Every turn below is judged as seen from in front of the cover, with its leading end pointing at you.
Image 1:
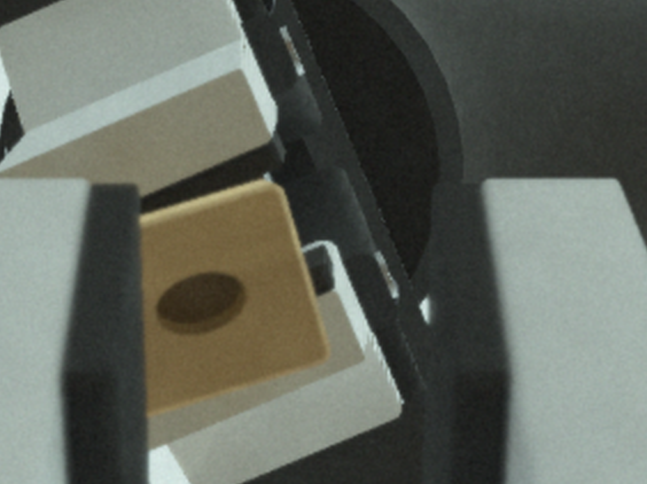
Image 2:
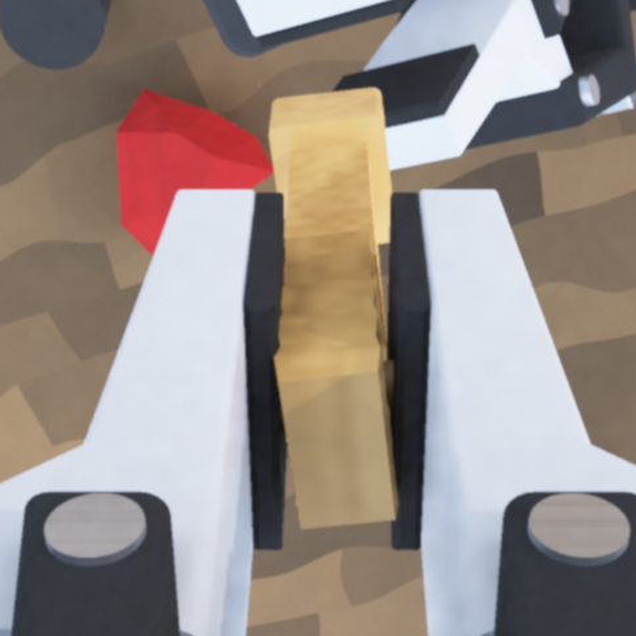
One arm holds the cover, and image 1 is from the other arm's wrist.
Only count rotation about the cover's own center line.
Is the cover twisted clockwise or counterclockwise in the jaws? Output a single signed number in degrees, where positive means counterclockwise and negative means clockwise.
-7
